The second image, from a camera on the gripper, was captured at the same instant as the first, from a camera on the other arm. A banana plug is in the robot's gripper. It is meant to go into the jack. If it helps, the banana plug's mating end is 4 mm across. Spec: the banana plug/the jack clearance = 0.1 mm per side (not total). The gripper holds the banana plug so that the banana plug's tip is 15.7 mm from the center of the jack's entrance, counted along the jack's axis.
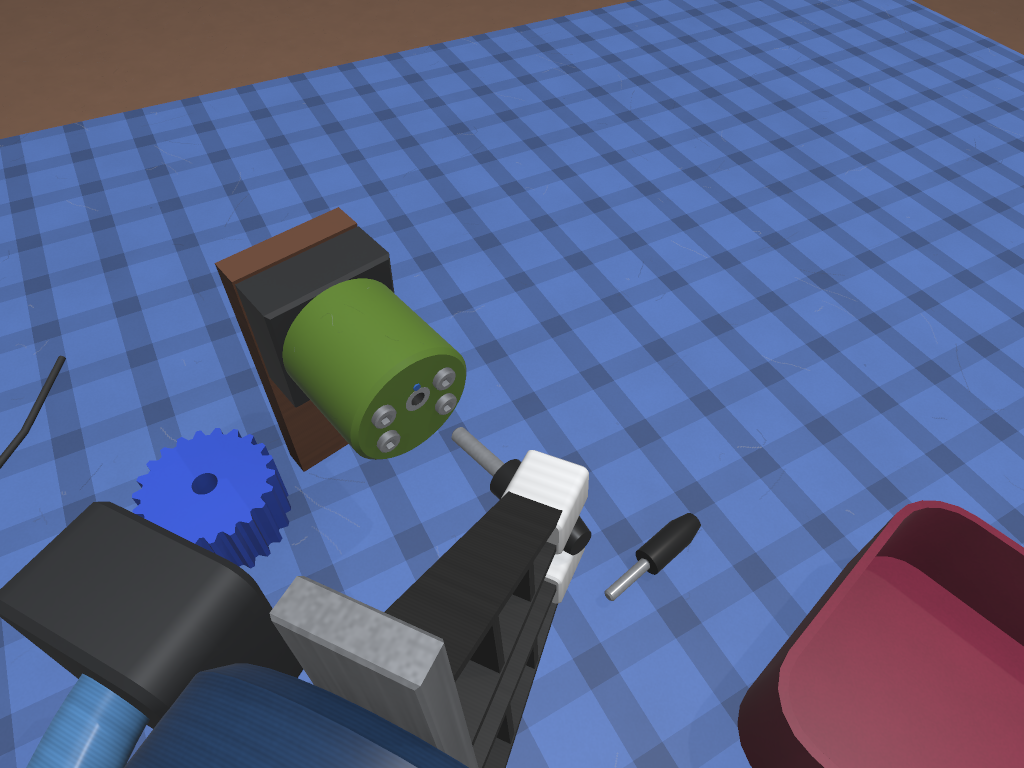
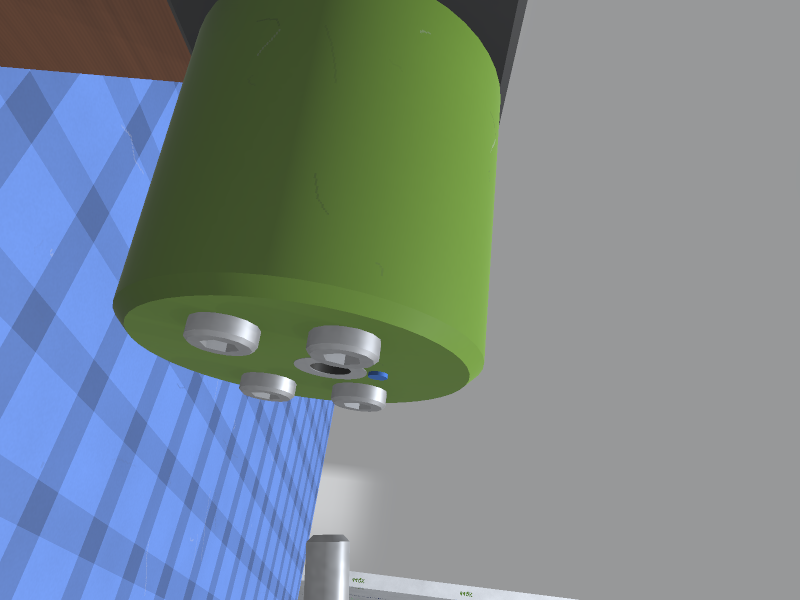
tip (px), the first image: (456, 432)
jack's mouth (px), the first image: (417, 399)
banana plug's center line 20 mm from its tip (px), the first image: (511, 481)
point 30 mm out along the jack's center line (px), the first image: (495, 476)
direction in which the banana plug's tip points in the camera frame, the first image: [-0.66, -0.51, 0.54]
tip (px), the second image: (328, 534)
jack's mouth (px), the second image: (330, 368)
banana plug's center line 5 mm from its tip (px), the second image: (326, 595)
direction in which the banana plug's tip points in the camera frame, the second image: [-0.01, -0.93, 0.38]
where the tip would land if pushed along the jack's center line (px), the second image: (352, 371)
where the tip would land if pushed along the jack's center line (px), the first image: (417, 393)
